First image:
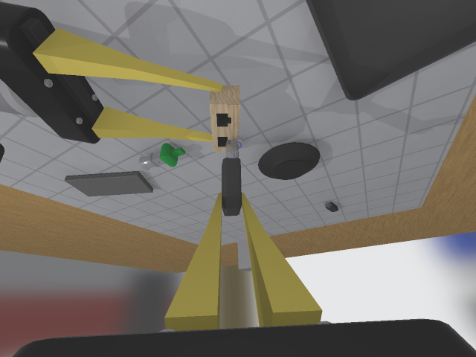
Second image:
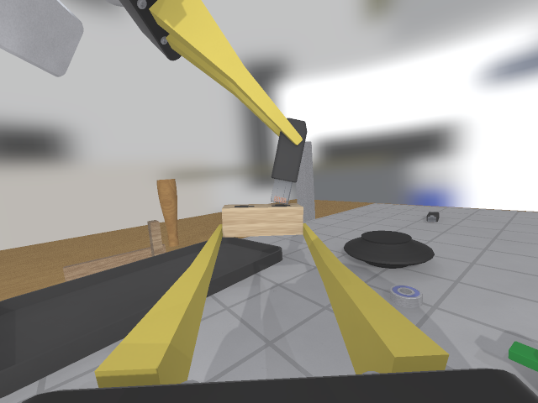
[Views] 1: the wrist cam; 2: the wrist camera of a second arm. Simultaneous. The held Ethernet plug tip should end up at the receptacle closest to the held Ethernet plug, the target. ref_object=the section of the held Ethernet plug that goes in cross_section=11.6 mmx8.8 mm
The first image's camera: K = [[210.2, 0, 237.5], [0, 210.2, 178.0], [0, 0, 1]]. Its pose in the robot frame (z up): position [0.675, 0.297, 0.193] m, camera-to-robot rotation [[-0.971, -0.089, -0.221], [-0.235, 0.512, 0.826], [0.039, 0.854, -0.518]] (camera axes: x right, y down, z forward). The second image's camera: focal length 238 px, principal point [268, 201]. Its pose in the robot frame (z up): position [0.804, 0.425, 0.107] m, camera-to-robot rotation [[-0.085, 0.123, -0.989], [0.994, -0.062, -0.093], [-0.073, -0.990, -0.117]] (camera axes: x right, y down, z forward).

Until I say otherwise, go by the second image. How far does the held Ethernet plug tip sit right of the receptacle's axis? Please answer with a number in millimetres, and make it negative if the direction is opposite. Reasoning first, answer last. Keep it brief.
Tip at [279, 202], receptacle at [281, 205]
Gap along the axis ≈ 1.3 mm
Pushed straight in, it lands at [279, 204]
Its miss has a component of 2.0 px left
Scale that way ≈ 1.53 px/mm
Offset = 2.0 / 1.53 = 1.3 mm
Answer: -1.3
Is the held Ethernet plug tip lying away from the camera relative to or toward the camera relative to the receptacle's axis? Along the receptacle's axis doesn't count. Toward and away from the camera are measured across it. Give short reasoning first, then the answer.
The second image: tip at [279, 202], receptacle at [281, 205]
The first image: tip at [230, 143], receptacle at [222, 142]
Let g be the gap along the axis, d the offset away from the second image's camera, and s the offset to the right in the second image
s ≈ -1.3 mm
In the second image it looks 2.1 mm out along the axis: 0.99 g + 0.13 d = 2.1
In the first image it looks 6.0 mm across the axis (right is positive): 0.99 d - 0.14 s = 6.0
Solving: g = 1.3 mm, d = 5.9 mm
Answer: Away
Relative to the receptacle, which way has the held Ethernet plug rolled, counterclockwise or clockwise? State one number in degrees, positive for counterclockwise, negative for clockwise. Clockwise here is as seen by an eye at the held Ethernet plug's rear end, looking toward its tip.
-5
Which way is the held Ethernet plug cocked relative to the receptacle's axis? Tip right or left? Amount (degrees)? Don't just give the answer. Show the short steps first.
Tip at [279, 202]
50 mm back along its center line: [294, 127]
If it were straight, that would be at [278, 125]
The difference has a component of 15.6 px right
At about 1.56 px/mm, that's 15.6 / 1.56 = 10.0 mm
Its rear end leans asin(10.0 / 50) = 12° that way, so its tip points left
Answer: 12° left
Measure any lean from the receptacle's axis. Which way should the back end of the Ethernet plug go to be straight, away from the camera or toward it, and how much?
Toward the camera, 2 degrees.
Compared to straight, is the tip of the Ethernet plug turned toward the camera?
Yes
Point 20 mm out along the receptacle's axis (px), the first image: [222, 164]
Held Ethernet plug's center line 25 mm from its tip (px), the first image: [231, 174]
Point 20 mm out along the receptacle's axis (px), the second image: [280, 174]
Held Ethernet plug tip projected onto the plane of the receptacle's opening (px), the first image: [230, 141]
